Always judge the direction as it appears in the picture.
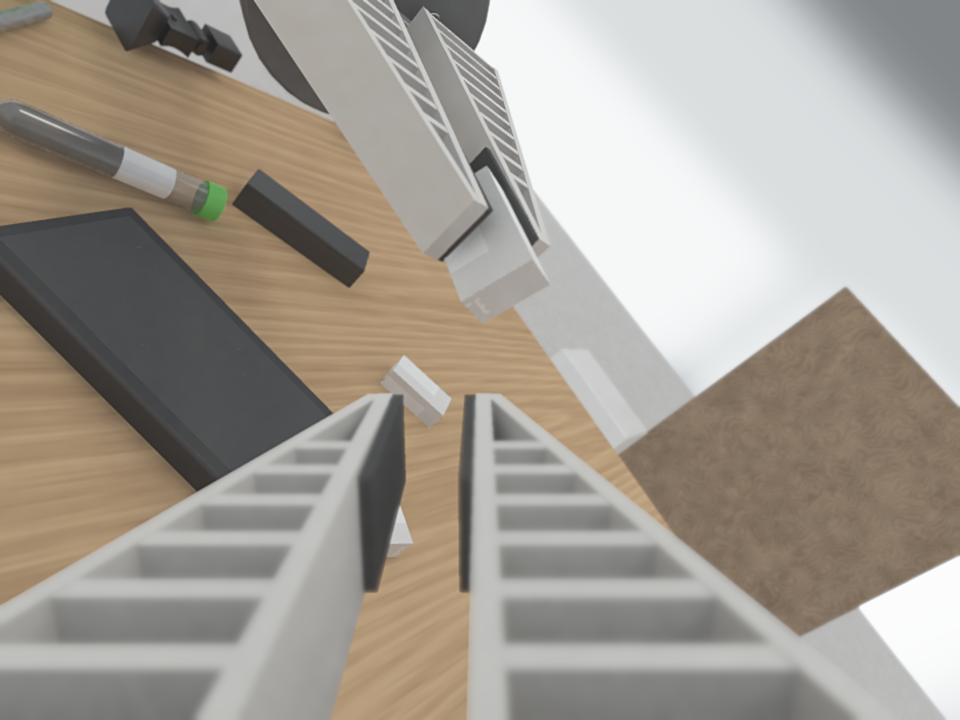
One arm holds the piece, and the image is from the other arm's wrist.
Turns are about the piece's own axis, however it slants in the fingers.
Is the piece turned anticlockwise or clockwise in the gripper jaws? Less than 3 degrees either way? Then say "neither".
Clockwise

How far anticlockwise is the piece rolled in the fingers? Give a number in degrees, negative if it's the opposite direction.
-18

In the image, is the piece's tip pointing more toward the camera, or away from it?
Toward
